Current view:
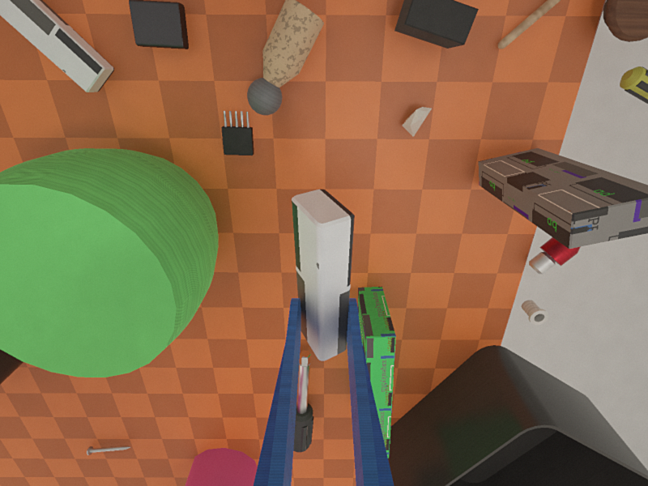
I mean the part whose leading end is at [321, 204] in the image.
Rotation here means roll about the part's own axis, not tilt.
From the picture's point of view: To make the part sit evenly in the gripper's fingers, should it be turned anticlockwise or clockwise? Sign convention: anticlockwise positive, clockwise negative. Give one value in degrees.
-29

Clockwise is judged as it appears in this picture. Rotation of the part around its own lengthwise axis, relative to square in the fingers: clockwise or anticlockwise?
Anticlockwise

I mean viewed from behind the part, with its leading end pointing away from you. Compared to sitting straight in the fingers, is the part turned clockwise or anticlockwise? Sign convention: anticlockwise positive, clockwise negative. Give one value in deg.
-29
